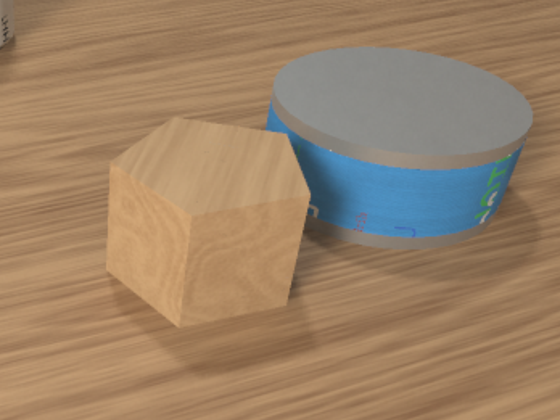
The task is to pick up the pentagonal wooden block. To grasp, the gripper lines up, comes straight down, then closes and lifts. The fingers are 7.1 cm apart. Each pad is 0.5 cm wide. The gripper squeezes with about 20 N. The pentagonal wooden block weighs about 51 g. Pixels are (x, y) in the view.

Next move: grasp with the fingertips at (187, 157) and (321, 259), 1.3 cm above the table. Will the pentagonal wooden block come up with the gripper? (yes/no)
no
